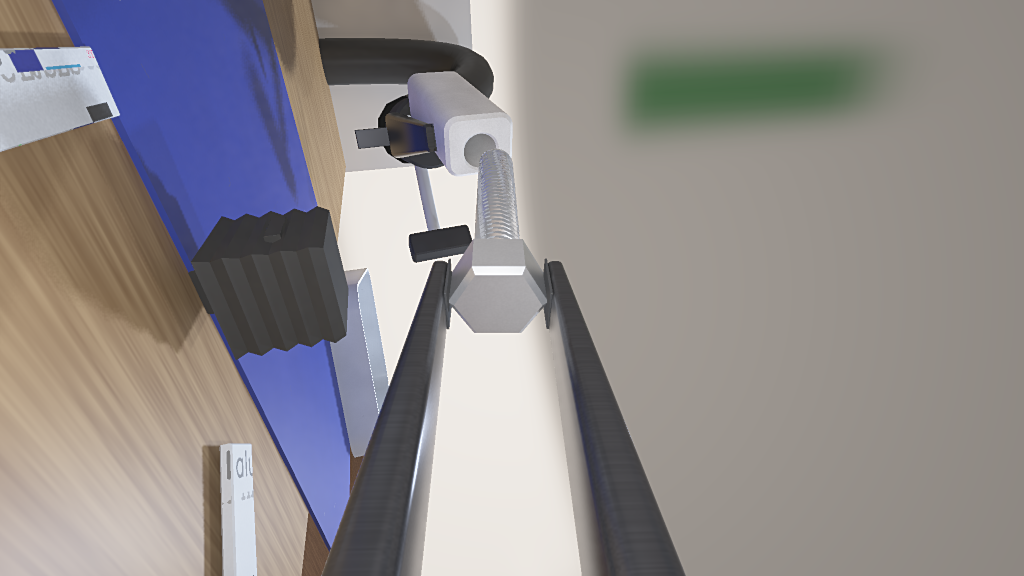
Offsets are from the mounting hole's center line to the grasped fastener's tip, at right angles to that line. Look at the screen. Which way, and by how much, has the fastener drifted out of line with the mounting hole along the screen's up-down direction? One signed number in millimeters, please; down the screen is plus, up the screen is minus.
-2 mm
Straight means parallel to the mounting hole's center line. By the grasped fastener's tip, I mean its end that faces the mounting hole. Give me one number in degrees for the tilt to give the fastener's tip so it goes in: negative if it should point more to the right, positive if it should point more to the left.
+20°
